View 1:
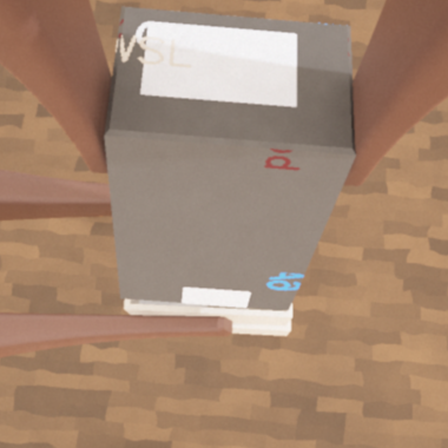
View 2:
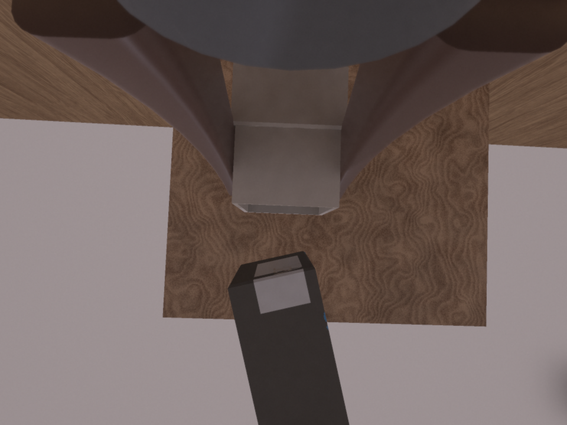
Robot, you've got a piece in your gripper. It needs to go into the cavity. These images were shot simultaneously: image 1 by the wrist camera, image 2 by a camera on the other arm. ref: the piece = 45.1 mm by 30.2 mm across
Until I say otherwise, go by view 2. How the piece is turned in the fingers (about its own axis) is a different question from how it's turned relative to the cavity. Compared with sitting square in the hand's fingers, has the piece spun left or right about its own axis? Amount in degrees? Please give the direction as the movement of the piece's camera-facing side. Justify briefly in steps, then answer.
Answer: Across its leading end, its midline runs from [236, 273] to [306, 257]
Square in the fingers, that would run from [236, 273] to [306, 257]
So it's rolled about 0°
=> 0°
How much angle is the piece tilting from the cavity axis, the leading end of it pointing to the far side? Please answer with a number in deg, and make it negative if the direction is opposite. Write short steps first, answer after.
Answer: If it were straight, the piece would be seen about 95° from end-on
It's seen about 99° from end-on
Its rear end leans 99 - 95 = 4° to the far side, so its leading end points to the near side
=> -4
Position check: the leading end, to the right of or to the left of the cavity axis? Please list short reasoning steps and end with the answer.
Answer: Leading end at [271, 265], cavity at [284, 210]
Gap along the axis ≈ 22.0 mm
Pushed straight in, it lands at [273, 209]
Its miss has a component of 10.4 px left
Scale that way ≈ 2.52 px/mm
Offset = 10.4 / 2.52 = 4.1 mm
=> left
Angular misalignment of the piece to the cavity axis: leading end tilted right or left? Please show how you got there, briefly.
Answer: Leading end at [271, 265]
50 mm back along its center line: [298, 387]
If it were straight, that would be at [266, 395]
The difference has a component of 32.3 px right
At about 2.55 px/mm, that's 32.3 / 2.55 = 12.7 mm
Its rear end leans asin(12.7 / 50) = 15° that way, so its leading end points left
=> left
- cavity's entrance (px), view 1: [210, 254]
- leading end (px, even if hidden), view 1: [207, 254]
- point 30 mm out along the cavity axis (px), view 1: [207, 234]
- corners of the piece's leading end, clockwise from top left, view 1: [134, 203], [285, 215], [285, 308], [124, 297]
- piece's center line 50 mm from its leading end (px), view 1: [221, 158]
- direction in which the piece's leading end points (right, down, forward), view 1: [-0.07, 0.46, 0.89]
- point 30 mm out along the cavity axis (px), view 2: [281, 286]
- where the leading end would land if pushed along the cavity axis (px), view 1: [210, 268]
